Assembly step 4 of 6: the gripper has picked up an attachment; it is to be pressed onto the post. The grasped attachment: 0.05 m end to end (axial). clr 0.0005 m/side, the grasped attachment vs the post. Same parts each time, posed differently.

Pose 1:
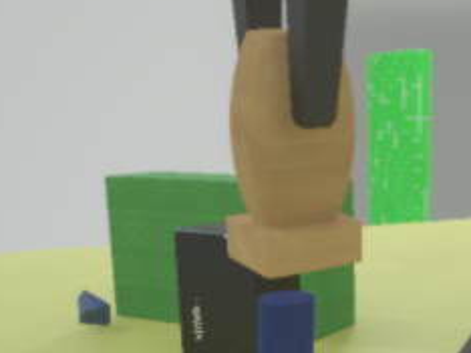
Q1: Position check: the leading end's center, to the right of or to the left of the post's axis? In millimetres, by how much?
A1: 1.7 mm right

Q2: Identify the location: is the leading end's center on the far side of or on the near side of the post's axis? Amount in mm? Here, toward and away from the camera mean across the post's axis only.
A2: 4.3 mm to the near side

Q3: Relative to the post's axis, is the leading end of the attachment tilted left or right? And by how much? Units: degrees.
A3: 2.0 deg right

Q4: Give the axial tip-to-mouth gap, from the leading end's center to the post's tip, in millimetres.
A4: 11.2

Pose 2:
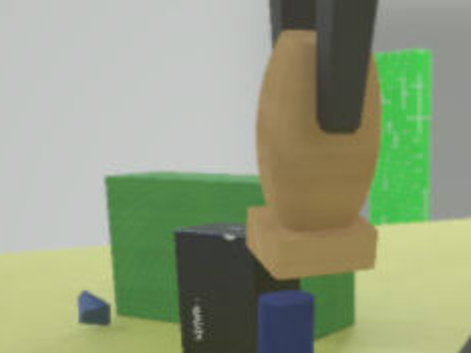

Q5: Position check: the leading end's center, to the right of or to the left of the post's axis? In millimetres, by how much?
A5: 5.2 mm right

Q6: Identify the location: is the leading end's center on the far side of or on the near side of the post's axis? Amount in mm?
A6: 1.9 mm to the near side

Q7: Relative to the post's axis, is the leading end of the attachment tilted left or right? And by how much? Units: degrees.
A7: 2.2 deg left

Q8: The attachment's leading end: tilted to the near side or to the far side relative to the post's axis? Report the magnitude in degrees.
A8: 6.6 deg to the far side

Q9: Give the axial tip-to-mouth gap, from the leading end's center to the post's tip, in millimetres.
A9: 11.0

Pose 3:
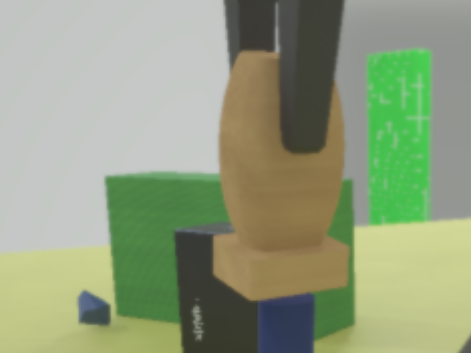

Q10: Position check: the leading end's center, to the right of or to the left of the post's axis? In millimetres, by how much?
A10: 1.7 mm left

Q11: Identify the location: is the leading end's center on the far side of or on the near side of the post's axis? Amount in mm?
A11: 6.3 mm to the near side

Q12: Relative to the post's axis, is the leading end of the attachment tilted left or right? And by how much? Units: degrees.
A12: 0.0 deg

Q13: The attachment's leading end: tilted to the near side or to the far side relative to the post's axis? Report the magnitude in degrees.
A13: 0.0 deg

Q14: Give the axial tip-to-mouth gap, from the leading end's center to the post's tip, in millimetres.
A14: 6.5
